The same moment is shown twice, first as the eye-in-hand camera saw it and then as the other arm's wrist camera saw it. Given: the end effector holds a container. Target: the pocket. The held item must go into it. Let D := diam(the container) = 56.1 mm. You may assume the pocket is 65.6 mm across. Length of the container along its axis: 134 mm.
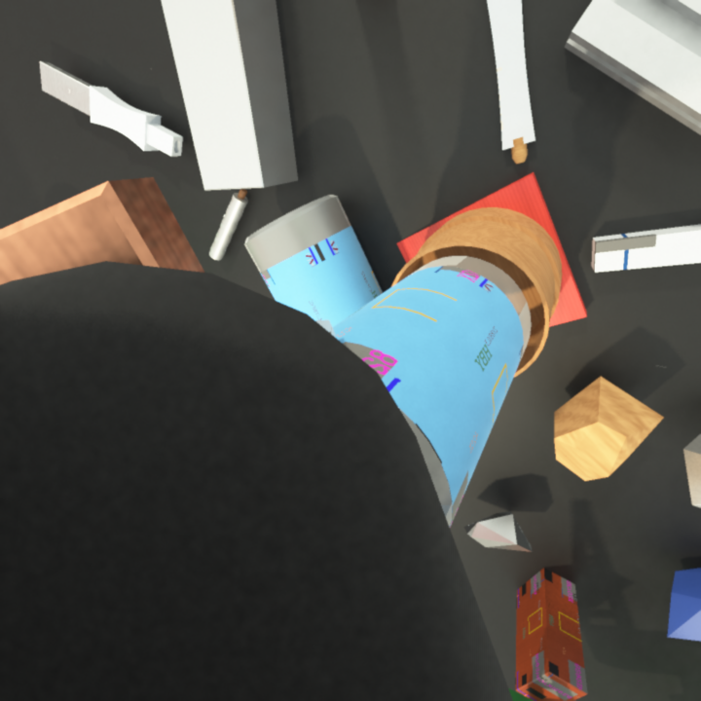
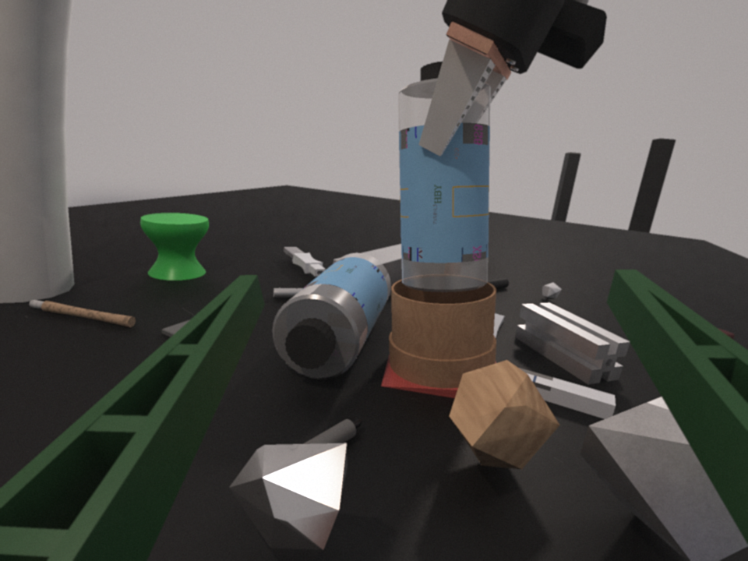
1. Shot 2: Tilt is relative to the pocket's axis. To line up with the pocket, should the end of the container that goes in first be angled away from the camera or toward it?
away
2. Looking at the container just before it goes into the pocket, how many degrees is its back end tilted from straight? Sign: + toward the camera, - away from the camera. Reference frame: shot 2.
-5°
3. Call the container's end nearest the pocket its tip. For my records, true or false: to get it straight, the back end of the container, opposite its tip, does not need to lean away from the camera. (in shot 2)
True
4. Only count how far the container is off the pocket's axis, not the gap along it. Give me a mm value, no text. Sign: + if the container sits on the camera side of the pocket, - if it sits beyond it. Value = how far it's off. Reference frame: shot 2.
-1
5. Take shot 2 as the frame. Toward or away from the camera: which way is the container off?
Away from the camera
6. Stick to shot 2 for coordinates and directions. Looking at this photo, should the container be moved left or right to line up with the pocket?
It should be moved left.
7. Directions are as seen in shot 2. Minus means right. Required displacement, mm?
1 mm
